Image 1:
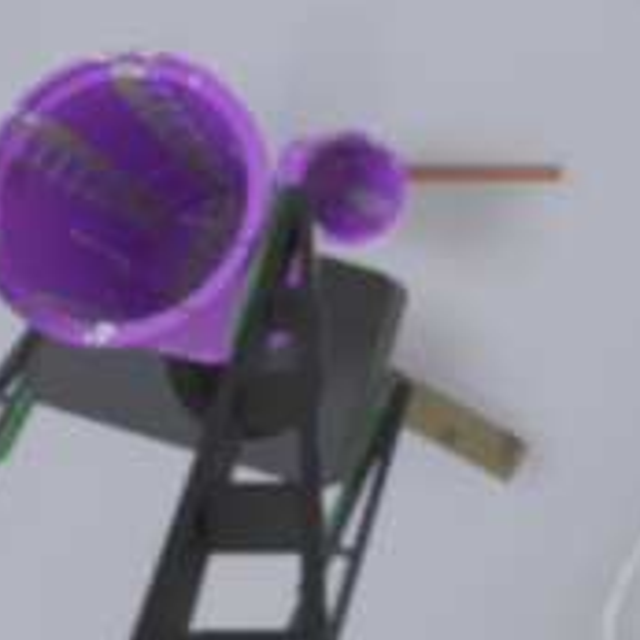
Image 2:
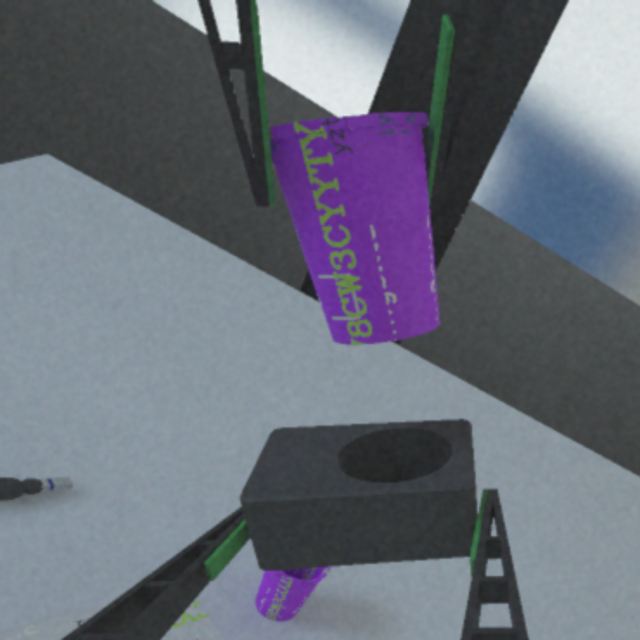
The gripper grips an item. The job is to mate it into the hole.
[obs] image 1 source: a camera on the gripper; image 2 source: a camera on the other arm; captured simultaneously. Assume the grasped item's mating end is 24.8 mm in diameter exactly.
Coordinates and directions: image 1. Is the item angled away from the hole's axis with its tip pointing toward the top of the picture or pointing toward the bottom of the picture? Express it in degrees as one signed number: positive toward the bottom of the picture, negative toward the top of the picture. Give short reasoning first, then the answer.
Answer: Tip at (230, 275)
30 mm back along its center line: (154, 219)
If it were straight, that would be at (167, 253)
The difference has a component of 33.8 px toward the top of the picture
At about 8.37 px/mm, that's 33.8 / 8.37 = 4.0 mm
Its back end leans asin(4.0 / 30) = 8° that way, so its tip points toward the bottom of the picture
=> 8

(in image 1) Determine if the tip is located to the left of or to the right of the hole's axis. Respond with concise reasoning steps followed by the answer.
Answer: Tip at (230, 275), hole at (250, 351)
Gap along the axis ≈ 26.9 mm
Pushed straight in, it lands at (272, 290)
Its miss has a component of 20.2 px to the right
Scale that way ≈ 6.27 px/mm
Offset = 20.2 / 6.27 = 3.2 mm
=> Right

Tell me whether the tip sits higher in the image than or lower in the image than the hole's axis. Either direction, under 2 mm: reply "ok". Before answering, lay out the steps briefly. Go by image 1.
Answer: Tip at (230, 275), hole at (250, 351)
Gap along the axis ≈ 26.9 mm
Pushed straight in, it lands at (272, 290)
Its miss has a component of 61.4 px toward the top of the picture
Scale that way ≈ 6.38 px/mm
Offset = 61.4 / 6.38 = 9.6 mm
=> Higher

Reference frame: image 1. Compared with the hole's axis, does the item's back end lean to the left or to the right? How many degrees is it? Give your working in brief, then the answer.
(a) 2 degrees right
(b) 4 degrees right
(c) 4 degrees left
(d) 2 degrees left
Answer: Tip at (230, 275)
30 mm back along its center line: (154, 219)
If it were straight, that would be at (167, 253)
The difference has a component of 15.5 px to the left
At about 8.26 px/mm, that's 15.5 / 8.26 = 1.9 mm
Its back end leans asin(1.9 / 30) = 4° that way, so its tip points to the right
=> c
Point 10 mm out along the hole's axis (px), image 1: (235, 349)
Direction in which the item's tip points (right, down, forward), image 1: [0.13, 0.29, 0.95]
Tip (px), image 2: (386, 330)
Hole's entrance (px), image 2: (395, 453)
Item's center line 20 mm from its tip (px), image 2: (367, 239)
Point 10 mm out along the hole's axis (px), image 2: (390, 415)
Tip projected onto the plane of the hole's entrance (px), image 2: (399, 434)

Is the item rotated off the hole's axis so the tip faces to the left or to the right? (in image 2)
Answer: Right

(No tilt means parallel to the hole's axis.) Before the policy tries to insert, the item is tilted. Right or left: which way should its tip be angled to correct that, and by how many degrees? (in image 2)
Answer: Left, 5 degrees
